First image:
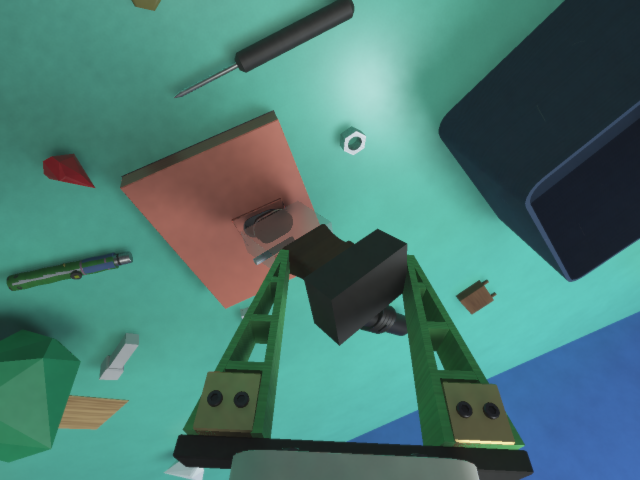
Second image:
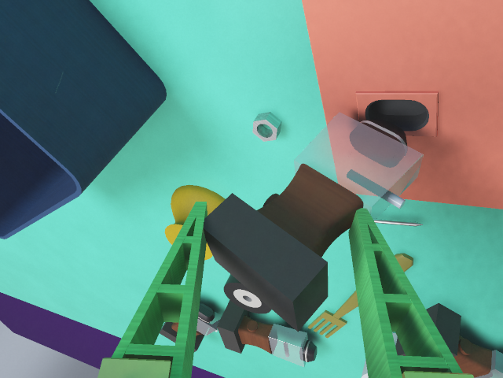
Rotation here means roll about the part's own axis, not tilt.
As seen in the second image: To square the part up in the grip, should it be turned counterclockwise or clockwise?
clockwise

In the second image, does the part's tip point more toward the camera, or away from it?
away

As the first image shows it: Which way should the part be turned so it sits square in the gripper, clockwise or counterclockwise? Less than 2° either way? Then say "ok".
clockwise

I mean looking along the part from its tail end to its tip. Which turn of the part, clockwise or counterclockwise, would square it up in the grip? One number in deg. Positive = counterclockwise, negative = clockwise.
-13
